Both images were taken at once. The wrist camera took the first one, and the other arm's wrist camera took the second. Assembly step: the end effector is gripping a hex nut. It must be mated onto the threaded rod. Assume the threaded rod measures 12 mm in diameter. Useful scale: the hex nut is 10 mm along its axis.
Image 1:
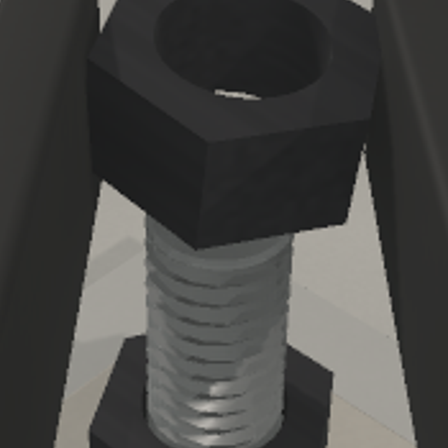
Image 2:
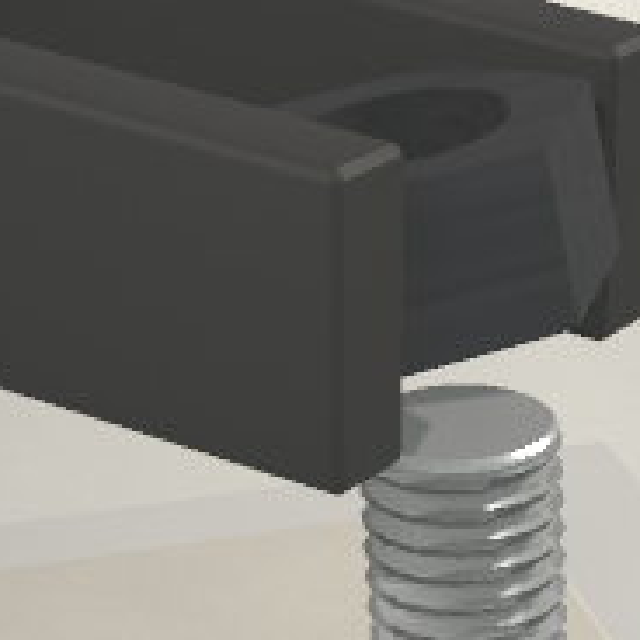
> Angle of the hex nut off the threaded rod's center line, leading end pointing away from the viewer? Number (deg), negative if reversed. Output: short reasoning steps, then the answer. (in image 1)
If it were straight, the hex nut would be seen about 55° from end-on
It's seen about 47° from end-on
Its rear end leans 55 - 47 = 8° toward the viewer, so its leading end points away from the viewer
So: +8

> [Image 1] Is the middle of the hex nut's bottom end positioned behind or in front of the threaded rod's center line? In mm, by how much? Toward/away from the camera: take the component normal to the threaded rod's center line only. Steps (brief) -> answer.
Image 1: leading end at (229, 146), threaded rod at (220, 215)
Image 2: leading end at (436, 304), threaded rod at (458, 421)
Let g be the gap along the axis, d the offset away from image 1's camera, and s the offset to the right in image 1
s ≈ 0.5 mm
In image 1 it looks 5.1 mm out along the axis: 0.79 g + 0.61 d = 5.1
In image 2 it looks 6.5 mm out along the axis: 0.92 g - 0.23 d - 0.33 s = 6.5
Solving: g = 7.1 mm, d = -0.8 mm
So: in front, 0.8 mm

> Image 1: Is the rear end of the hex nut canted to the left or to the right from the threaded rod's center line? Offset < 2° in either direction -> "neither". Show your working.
Leading end at (229, 146)
10 mm back along its center line: (243, 41)
If it were straight, that would be at (232, 29)
The difference has a component of 10.7 px to the right
At about 14.23 px/mm, that's 10.7 / 14.23 = 0.8 mm
Its rear end leans asin(0.8 / 10) = 5° that way, so its leading end points to the left
So: right
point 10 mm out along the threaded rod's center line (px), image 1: (223, 107)
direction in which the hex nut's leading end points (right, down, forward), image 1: [-0.10, 0.79, 0.60]
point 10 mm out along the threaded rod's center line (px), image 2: (450, 254)
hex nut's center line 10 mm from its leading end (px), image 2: (398, 130)
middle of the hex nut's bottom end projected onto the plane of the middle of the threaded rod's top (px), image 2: (442, 421)
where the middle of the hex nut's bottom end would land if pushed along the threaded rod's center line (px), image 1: (226, 221)
